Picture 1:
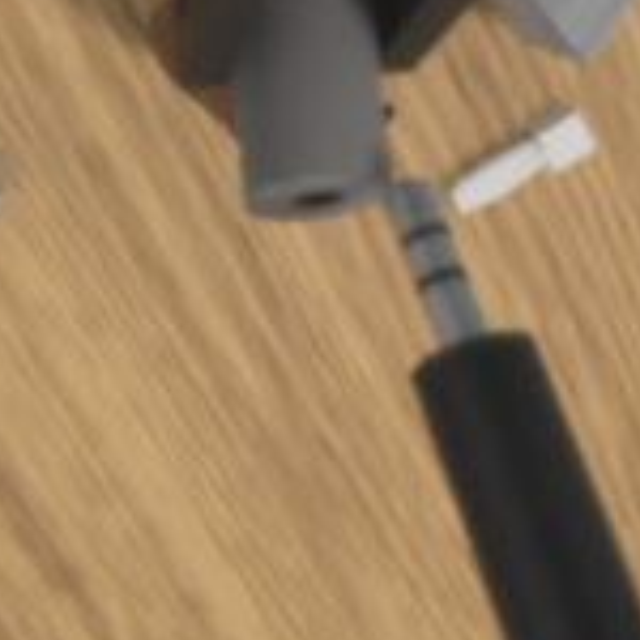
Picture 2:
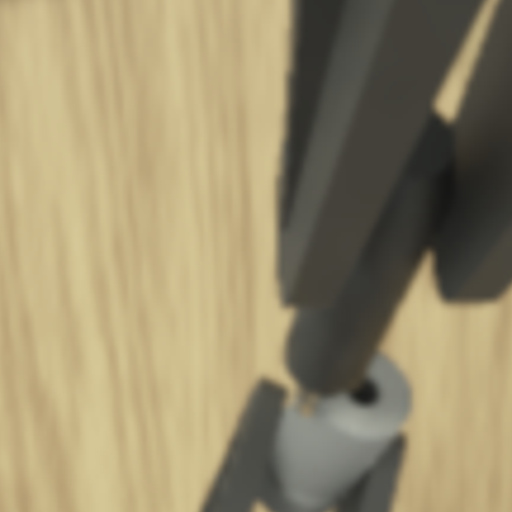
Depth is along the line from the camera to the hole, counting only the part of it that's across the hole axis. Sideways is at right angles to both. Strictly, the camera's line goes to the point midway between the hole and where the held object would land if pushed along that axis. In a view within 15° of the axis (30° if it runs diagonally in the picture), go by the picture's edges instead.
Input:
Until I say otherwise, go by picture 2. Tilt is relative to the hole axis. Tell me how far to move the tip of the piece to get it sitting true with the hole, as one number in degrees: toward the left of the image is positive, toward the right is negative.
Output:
3.8°

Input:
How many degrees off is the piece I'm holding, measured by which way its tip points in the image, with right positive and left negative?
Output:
3.8°

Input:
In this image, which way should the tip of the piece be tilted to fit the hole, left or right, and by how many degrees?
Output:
Left, 3.8 degrees

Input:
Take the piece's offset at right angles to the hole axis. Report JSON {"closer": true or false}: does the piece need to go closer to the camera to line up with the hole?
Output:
{"closer": false}

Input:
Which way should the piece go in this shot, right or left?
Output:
It should go right.

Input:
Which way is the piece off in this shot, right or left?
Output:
It's off to the left.

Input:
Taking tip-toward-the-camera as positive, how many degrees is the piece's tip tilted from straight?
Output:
-15.7 degrees
